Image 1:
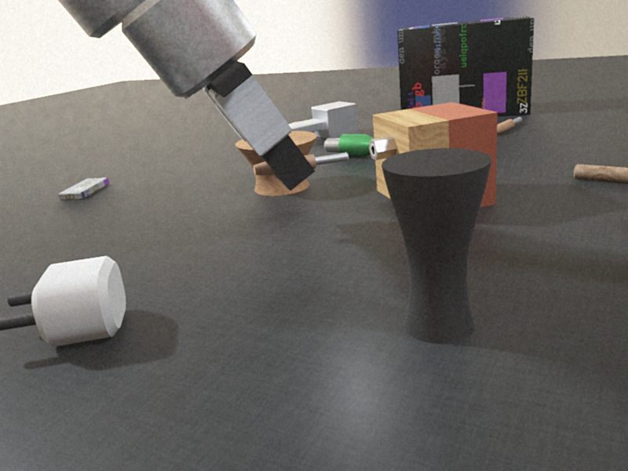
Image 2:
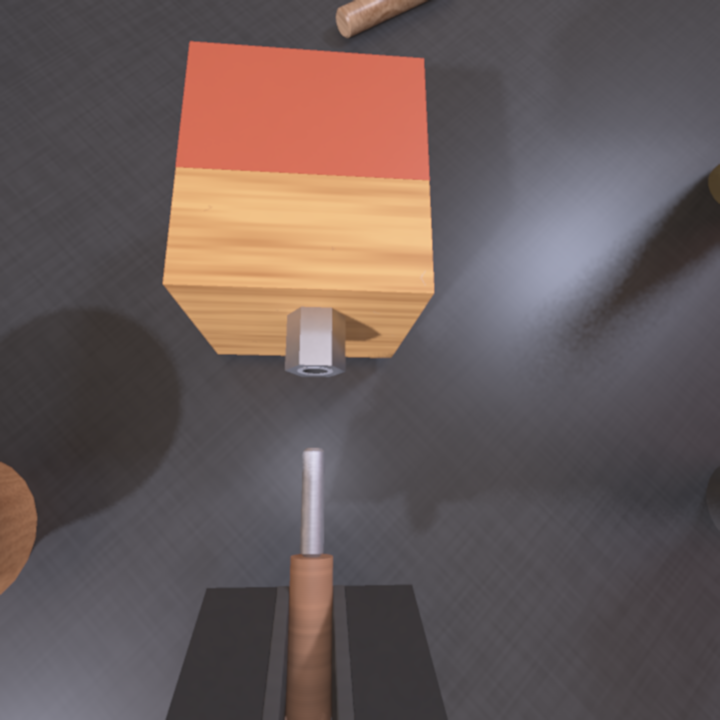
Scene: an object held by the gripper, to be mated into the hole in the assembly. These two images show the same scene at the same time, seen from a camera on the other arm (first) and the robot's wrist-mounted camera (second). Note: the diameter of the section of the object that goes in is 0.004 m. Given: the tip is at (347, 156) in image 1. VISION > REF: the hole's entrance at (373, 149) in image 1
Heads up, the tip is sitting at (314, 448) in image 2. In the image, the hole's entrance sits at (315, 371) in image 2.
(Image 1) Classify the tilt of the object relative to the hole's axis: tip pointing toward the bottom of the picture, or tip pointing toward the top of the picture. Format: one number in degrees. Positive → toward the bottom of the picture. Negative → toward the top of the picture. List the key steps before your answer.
Tip at (347, 156)
30 mm back along its center line: (290, 164)
If it were straight, that would be at (290, 166)
The difference has a component of 1.4 px toward the top of the picture
At about 2.04 px/mm, that's 1.4 / 2.04 = 0.7 mm
Its back end leans asin(0.7 / 30) = 1° that way, so its tip points toward the bottom of the picture
=> +1

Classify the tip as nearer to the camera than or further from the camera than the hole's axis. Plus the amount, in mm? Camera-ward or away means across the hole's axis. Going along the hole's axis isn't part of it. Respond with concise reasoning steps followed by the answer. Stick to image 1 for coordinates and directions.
Image 1: tip at (347, 156), hole at (373, 149)
Image 2: tip at (314, 448), hole at (315, 371)
Let g be the gap along the axis, d the offset away from image 1's camera, and s the offset downward in image 1
s ≈ 1.1 mm
In image 1 it looks 13.2 mm out along the axis: 0.93 g + 0.36 d = 13.2
In image 2 it looks 0.1 mm across the axis (right is positive): -0.97 d + 0.25 s = 0.1
Solving: g = 14.1 mm, d = 0.2 mm
=> further, 0.2 mm
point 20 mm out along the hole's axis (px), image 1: (336, 156)
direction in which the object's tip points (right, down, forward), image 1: [0.95, -0.17, 0.25]
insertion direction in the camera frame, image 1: [0.95, -0.19, 0.24]
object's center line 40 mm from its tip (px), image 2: (308, 707)
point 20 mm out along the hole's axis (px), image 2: (312, 482)
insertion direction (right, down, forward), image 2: [0.00, -0.97, 0.25]
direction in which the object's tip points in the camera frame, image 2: [0.00, -0.96, 0.27]
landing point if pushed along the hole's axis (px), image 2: (315, 372)
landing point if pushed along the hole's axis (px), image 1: (373, 152)

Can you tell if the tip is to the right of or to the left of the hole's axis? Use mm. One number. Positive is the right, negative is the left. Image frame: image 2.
+0.1
